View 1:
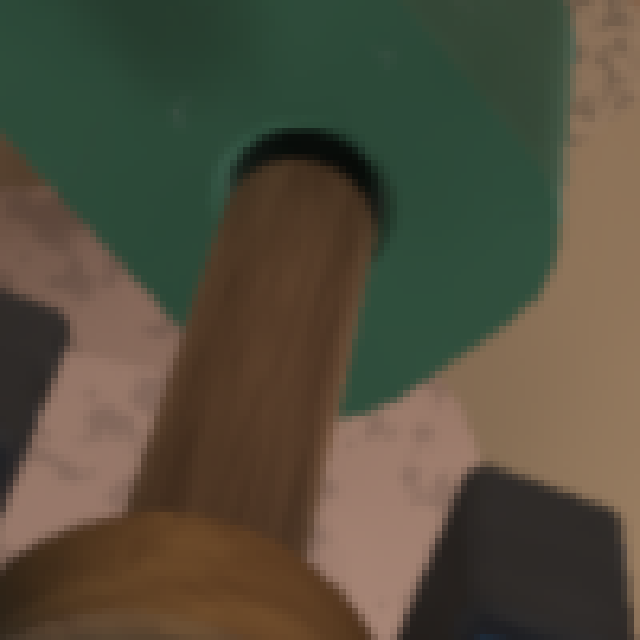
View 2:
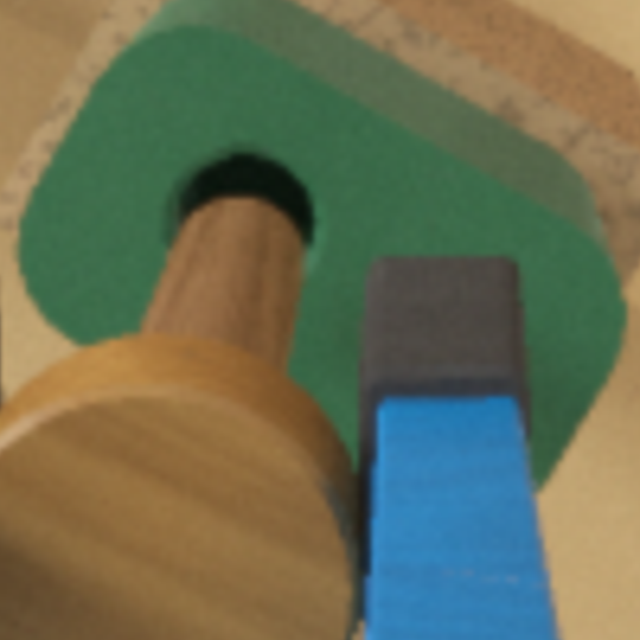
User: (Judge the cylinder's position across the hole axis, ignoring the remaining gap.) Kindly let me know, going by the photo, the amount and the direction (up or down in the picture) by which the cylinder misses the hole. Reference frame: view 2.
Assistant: Down, 1.4 mm
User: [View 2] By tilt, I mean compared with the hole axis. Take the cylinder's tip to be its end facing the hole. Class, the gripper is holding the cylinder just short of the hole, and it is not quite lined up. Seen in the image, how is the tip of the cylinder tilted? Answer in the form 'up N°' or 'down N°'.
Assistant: up 2°
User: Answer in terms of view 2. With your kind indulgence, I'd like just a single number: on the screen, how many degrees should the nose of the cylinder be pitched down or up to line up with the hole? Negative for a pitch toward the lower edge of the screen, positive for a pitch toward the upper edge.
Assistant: -2°
